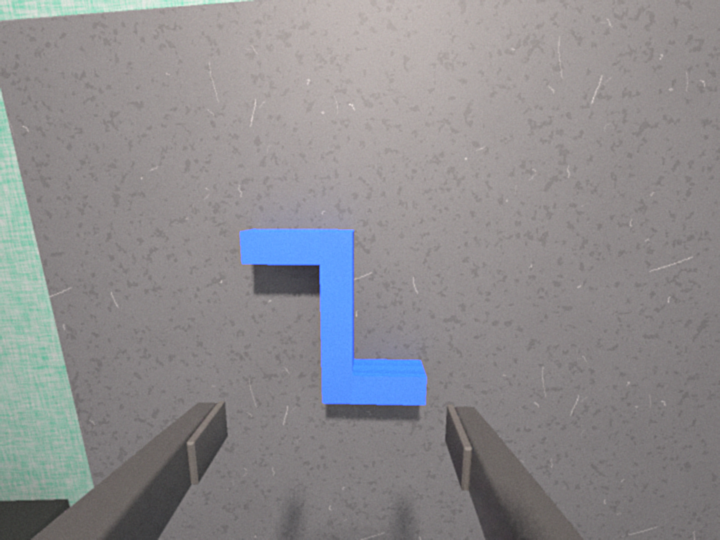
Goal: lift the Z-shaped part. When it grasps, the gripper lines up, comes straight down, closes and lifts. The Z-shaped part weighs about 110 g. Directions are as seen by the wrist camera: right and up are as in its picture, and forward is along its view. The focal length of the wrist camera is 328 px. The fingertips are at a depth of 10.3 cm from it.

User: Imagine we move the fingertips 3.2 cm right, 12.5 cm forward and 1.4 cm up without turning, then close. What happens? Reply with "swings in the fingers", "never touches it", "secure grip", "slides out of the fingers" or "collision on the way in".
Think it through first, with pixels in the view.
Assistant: Open fingertips: [345, 317] and [444, 318]
Their height above the table: 1.5 cm
Way in: a finger hits the Z-shaped part at [342, 330].
Answer: collision on the way in

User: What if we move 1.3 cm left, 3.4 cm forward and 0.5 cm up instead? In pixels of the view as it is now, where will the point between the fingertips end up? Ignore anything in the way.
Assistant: [311, 370]
